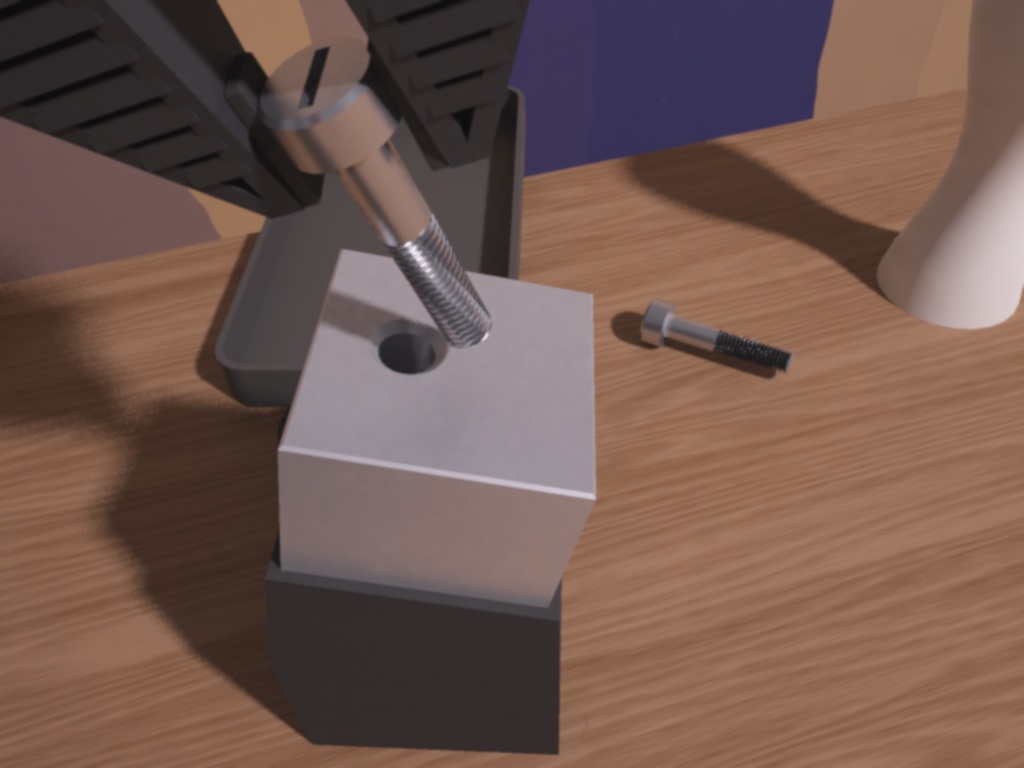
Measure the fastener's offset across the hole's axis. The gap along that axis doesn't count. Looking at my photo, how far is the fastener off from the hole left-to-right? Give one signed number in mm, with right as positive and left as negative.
+9 mm
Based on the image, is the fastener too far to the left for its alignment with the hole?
No
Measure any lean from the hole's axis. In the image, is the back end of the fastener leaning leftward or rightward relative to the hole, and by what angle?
Leftward, 28.5°
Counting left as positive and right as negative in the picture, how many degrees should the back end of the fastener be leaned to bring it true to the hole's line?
-28.5°
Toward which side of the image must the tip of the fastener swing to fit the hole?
Left
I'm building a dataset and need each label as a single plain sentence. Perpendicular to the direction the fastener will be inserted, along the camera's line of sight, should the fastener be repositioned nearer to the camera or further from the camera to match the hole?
It should be repositioned further from the camera.
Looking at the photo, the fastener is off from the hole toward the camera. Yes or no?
Yes
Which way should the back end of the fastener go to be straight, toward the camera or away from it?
Away from the camera, by 11.1°.
